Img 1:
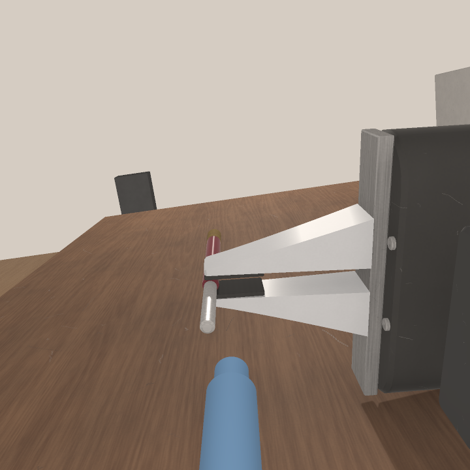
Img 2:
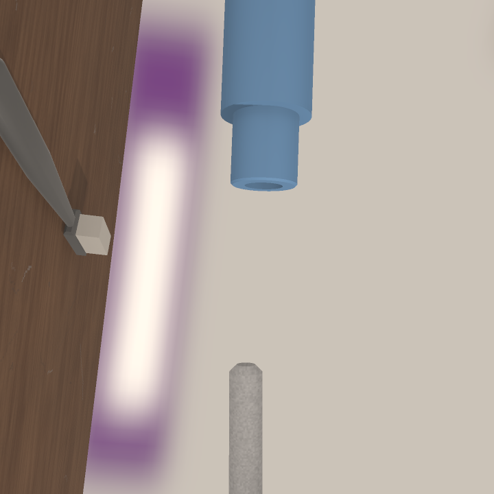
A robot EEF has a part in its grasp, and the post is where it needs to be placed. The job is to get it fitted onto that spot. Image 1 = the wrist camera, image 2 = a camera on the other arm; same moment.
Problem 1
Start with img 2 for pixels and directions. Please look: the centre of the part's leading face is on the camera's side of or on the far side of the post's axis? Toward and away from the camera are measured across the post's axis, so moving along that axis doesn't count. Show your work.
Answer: Img 2: leading end at [263, 186], post at [245, 364]
Img 1: leading end at [231, 370], post at [207, 328]
Let g be the gap along the axis, d the offset away from img 2's camera, and s the offset to the right in img 2
s ≈ 2.6 mm
In img 2 it looks 24.2 mm out along the axis: 0.98 g + 0.2 d = 24.2
In img 1 it looks 7.5 mm across the axis (right is positive): -0.99 d - 0.12 s = 7.5
Solving: g = 26.3 mm, d = -7.9 mm
=> Camera's side
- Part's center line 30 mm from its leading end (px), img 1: [230, 455]
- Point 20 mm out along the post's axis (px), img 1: [204, 365]
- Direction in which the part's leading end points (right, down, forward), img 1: [0.00, -0.31, 0.95]
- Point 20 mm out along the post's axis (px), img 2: [246, 234]
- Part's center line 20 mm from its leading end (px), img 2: [268, 45]
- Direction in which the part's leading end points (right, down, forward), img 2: [-0.04, 1.00, -0.05]
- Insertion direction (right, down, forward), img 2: [0.00, 1.00, -0.03]
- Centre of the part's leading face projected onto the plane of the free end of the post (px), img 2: [263, 376]
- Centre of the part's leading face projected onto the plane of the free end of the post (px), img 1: [230, 320]
